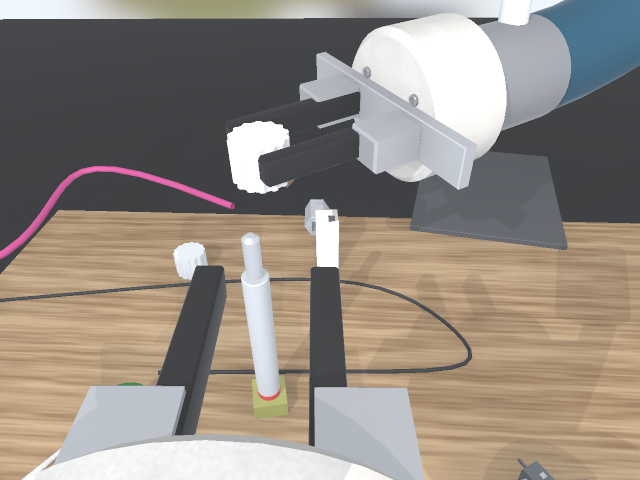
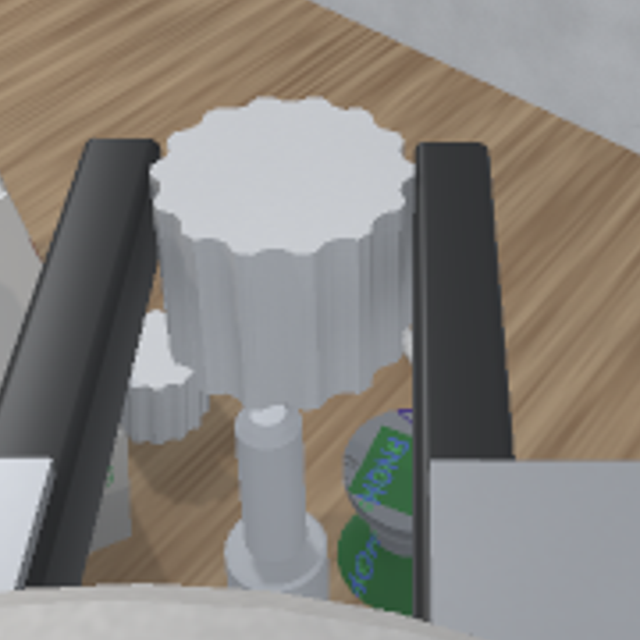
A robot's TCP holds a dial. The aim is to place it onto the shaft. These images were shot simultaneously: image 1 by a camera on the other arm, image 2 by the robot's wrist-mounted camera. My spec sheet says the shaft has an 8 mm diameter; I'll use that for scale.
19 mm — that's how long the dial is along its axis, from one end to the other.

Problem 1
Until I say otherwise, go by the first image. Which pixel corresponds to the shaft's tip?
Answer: [249, 235]
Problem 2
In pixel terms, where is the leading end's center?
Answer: [262, 176]
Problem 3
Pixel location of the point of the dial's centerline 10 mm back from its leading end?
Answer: [260, 155]
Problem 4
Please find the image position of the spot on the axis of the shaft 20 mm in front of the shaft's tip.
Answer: [245, 198]
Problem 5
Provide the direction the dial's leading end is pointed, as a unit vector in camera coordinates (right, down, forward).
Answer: [0.02, 0.76, 0.65]
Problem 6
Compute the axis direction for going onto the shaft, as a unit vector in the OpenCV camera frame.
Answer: [0.01, 0.76, 0.65]
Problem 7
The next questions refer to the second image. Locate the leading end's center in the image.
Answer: [289, 320]
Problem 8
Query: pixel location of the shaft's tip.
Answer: [267, 412]
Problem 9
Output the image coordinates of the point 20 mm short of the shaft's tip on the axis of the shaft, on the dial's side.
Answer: [260, 286]
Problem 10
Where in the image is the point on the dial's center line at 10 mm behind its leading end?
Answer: [286, 244]
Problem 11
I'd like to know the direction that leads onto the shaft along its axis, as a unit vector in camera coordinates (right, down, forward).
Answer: [-0.02, 0.83, 0.55]
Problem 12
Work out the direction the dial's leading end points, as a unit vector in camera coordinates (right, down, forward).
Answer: [-0.02, 0.84, 0.54]
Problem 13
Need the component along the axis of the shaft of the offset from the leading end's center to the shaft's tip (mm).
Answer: 25
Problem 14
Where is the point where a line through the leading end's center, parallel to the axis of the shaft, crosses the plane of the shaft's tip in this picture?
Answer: [297, 482]
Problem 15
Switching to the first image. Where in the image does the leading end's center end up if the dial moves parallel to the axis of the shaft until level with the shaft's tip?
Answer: [266, 222]
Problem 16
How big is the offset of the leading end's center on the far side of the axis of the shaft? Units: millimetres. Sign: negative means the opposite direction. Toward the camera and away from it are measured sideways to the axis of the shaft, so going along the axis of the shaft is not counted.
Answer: 8
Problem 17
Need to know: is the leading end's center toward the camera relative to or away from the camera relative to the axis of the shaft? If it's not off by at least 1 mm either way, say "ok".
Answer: Away
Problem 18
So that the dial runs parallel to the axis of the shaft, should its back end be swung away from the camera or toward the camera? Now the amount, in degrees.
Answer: 0 degrees
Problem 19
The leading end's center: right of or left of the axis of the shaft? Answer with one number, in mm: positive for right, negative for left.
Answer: 8
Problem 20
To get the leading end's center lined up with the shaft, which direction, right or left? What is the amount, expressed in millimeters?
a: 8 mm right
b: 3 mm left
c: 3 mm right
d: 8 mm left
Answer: d
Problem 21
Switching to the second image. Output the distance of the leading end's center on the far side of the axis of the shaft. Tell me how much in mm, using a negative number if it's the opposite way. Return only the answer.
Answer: -11
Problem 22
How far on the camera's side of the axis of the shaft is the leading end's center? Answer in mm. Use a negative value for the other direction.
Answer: 11
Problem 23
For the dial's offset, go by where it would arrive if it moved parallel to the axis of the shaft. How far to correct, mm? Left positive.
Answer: 3 mm
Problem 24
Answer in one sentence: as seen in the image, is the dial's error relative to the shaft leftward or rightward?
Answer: Its error is rightward.
